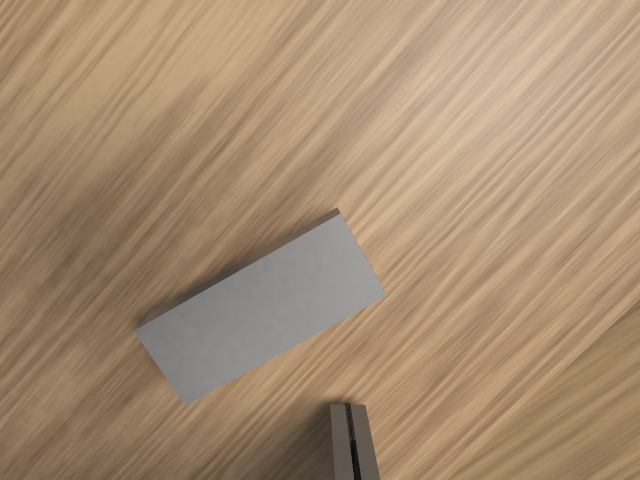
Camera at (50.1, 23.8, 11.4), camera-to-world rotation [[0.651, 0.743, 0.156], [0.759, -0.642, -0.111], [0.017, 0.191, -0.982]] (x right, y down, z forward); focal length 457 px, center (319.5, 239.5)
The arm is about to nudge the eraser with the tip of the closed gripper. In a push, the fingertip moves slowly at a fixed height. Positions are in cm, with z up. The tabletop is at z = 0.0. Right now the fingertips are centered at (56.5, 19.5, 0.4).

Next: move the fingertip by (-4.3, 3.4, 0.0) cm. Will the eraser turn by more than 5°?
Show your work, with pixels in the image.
The push goes from (346, 442) to (338, 241).
In the image, it goes mostly up.
The center of mass is at (262, 304).
The push's line passes right of the center of mass.
Pushing up, right of the center of mass, turns it counterclockwise.
Answer: Yes.
